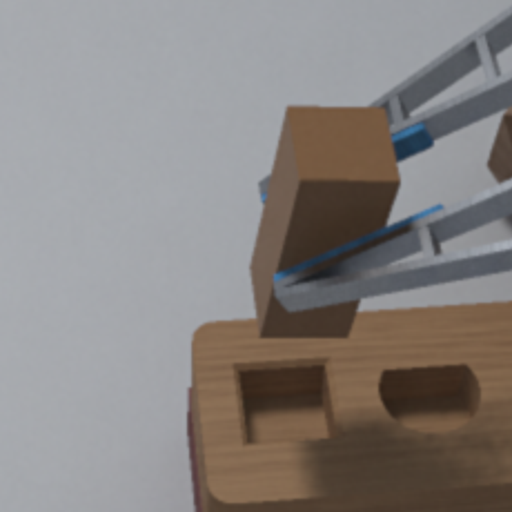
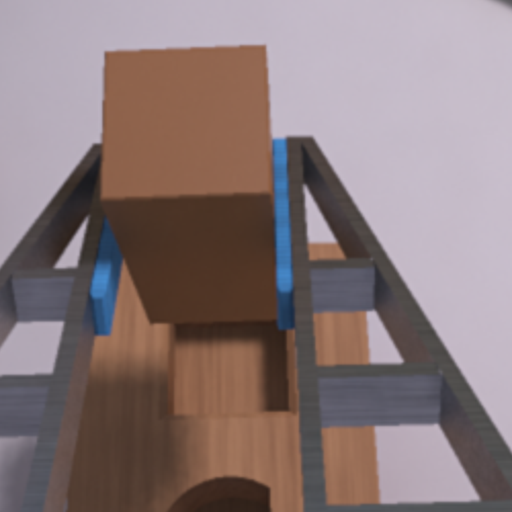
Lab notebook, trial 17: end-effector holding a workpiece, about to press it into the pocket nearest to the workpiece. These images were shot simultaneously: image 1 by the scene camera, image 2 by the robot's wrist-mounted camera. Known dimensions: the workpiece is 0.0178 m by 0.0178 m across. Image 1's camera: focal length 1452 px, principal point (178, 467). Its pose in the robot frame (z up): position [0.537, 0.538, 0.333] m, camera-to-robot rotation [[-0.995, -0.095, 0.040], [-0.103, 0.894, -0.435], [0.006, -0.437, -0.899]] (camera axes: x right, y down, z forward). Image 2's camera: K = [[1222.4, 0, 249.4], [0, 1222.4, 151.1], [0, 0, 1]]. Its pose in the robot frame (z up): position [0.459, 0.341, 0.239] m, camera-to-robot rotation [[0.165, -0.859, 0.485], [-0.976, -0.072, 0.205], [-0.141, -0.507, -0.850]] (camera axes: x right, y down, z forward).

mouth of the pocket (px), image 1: (287, 400)
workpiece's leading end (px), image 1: (298, 302)
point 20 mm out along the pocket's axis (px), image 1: (293, 346)
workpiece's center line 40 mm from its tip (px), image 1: (337, 162)
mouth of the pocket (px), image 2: (227, 352)
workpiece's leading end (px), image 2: (214, 260)
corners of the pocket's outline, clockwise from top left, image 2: (168, 299), (285, 295), (289, 408), (166, 412)
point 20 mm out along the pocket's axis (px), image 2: (220, 303)
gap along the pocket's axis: 35 mm
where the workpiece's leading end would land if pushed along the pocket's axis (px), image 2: (227, 352)
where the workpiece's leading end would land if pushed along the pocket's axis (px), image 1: (287, 400)
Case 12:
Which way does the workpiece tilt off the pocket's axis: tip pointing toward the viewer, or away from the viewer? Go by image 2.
away
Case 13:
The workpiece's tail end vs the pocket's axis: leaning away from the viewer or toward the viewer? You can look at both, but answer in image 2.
toward
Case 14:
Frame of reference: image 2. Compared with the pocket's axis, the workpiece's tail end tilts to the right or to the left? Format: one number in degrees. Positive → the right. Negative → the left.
-1.2
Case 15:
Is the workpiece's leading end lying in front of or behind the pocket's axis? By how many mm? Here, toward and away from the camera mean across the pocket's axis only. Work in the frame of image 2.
0 mm
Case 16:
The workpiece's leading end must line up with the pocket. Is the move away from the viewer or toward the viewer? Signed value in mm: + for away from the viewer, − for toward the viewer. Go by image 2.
0
